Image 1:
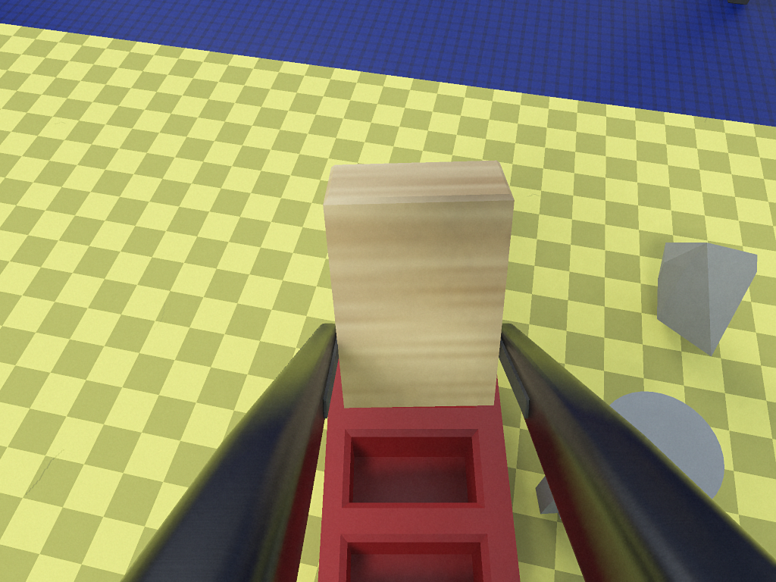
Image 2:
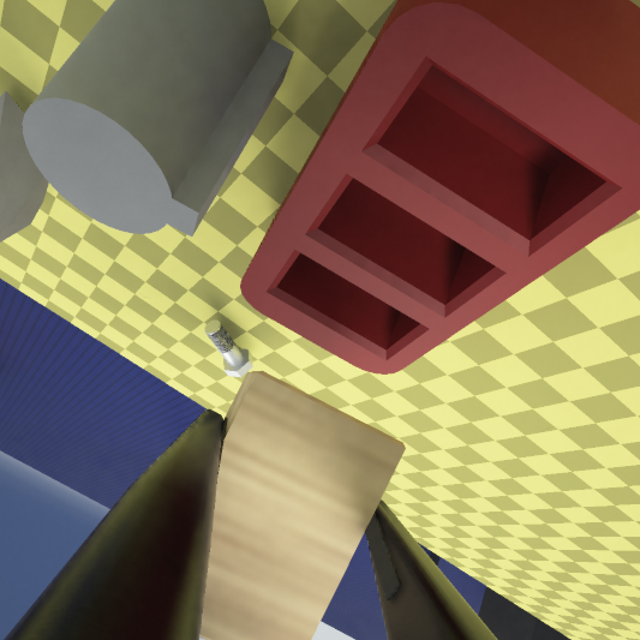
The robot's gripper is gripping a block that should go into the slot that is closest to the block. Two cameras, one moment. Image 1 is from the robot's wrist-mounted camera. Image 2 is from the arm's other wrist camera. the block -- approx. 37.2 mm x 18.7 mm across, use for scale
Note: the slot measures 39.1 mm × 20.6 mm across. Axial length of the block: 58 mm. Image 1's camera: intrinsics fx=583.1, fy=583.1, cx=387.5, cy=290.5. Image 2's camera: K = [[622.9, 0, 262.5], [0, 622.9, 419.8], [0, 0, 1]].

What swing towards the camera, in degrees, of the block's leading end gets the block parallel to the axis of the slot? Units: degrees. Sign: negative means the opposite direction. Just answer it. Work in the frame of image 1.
-22
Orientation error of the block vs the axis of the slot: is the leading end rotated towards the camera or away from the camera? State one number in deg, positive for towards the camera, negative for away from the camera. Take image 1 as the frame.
22
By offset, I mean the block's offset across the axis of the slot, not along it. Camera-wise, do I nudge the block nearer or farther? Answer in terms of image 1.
nearer
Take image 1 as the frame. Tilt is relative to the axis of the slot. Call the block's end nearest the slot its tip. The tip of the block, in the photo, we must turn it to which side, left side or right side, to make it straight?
left
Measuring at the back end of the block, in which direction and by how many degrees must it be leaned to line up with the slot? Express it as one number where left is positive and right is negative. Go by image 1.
-5°
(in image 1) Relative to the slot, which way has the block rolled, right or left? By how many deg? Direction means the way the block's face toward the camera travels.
0°
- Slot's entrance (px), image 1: (412, 467)
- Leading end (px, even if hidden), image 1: (417, 383)
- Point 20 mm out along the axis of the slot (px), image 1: (414, 446)
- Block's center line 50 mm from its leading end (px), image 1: (416, 212)
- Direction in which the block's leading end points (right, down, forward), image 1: [0.03, 0.82, 0.57]
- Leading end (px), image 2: (324, 405)
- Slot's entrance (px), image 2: (400, 252)
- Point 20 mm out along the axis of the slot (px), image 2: (374, 317)
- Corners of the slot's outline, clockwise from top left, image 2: (350, 183), (493, 272), (442, 311), (314, 234)
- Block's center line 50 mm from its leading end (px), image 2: (228, 599)
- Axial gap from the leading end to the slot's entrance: 40.8 mm
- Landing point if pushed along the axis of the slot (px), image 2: (380, 272)
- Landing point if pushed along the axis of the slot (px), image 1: (412, 435)
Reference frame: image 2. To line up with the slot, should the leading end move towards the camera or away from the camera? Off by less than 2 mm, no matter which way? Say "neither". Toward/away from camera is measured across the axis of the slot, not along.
Towards
